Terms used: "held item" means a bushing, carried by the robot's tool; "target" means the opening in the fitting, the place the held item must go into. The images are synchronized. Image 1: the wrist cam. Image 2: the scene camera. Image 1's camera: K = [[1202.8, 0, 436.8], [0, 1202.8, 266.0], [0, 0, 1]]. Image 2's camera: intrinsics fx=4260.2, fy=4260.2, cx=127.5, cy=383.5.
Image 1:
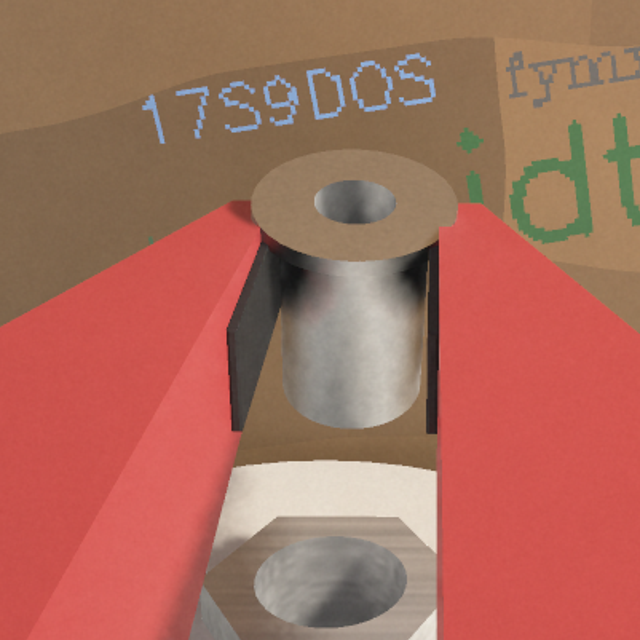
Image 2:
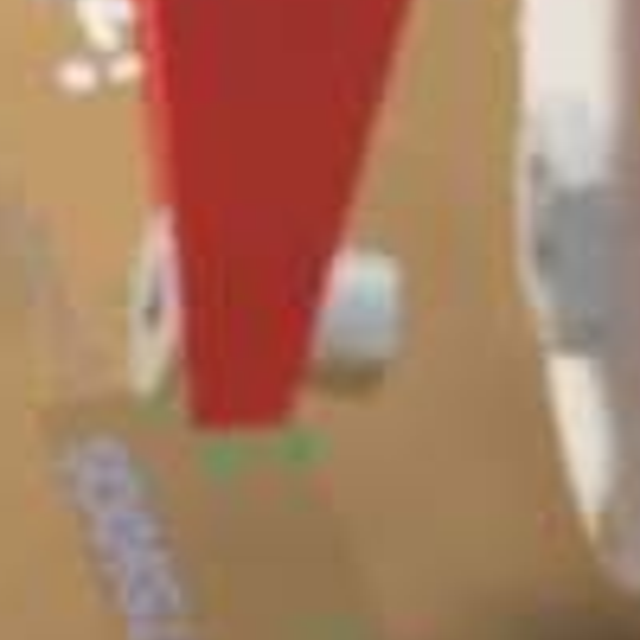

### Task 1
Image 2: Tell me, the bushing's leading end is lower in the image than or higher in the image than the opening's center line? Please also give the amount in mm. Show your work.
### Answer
Tip at [374, 328], opening at [541, 229]
Gap along the axis ≈ 18.4 mm
Pushed straight in, it lands at [529, 315]
Its miss has a component of 84.9 px down in the image
Scale that way ≈ 8.65 px/mm
Offset = 84.9 / 8.65 = 9.8 mm
Answer: Lower, 9.8 mm

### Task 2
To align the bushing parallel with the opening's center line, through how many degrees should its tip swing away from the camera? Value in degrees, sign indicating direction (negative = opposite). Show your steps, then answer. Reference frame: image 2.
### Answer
If it were straight, the bushing would be seen about 82° from end-on
It's seen about 74° from end-on
Its rear end leans 82 - 74 = 8° closer to the camera, so its tip points farther from the camera
Answer: -8

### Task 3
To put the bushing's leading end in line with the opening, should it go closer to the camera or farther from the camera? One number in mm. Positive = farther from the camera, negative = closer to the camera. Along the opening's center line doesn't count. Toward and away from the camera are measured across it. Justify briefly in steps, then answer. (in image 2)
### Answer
Image 2: tip at [374, 328], opening at [541, 229]
Image 1: tip at [351, 381], opening at [331, 579]
Let g be the gap along the axis, d the offset away from image 2's camera, and s the offset downward in image 2
s ≈ 9.8 mm
In image 2 it looks 20.1 mm out along the axis: 0.98 g + 0.18 d = 20.1
In image 1 it looks 3.1 mm across the axis (right is positive): 0.78 d - 0.63 s = 3.1
Solving: g = 18.3 mm, d = 11.9 mm
Answer: -11.9

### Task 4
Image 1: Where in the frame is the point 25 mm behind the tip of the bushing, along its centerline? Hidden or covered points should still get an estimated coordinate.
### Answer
[354, 213]

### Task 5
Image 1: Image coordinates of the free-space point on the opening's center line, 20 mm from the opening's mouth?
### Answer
[327, 429]

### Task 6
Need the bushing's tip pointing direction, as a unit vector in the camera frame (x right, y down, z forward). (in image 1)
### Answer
[-0.06, 0.81, 0.58]

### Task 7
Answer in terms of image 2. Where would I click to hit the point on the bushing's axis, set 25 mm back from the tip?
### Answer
[168, 300]

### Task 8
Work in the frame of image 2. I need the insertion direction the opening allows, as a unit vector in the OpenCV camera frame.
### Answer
[0.99, -0.08, 0.08]

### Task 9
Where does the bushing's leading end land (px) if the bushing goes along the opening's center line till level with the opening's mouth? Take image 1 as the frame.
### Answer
[353, 508]

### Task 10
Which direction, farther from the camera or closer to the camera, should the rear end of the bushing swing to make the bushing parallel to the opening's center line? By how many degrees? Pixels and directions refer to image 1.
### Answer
Farther, 15°

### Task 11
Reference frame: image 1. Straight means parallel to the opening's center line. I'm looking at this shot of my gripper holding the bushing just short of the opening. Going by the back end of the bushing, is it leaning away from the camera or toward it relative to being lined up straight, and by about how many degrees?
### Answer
Toward the camera, 15°

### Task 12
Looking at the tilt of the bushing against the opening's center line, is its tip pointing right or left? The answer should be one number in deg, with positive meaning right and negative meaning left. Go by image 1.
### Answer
-1
